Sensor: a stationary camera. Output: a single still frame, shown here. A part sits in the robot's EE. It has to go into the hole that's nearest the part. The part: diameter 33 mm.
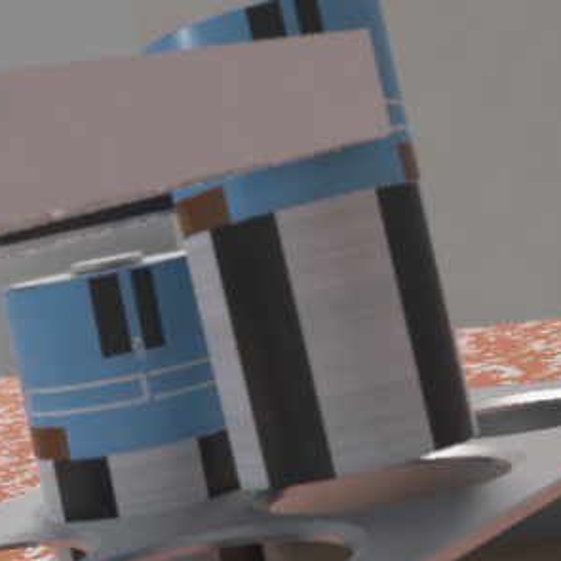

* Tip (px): (358, 462)
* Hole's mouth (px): (386, 477)
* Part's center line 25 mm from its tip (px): (317, 284)
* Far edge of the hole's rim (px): (381, 457)
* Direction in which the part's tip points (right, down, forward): [0.24, 0.97, 0.06]
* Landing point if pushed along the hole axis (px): (362, 480)
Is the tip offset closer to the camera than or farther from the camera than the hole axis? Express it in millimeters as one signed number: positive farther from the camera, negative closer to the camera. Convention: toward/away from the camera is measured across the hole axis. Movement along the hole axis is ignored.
0.9
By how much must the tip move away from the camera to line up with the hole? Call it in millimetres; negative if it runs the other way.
-0.9
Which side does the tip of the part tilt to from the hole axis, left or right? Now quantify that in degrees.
3° right
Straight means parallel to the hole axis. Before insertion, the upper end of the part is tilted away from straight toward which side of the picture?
Left
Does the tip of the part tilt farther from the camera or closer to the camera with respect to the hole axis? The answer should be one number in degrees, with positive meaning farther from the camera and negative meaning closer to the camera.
-4
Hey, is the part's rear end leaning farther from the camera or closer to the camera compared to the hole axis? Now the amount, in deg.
4° farther
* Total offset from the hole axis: 3.4 mm
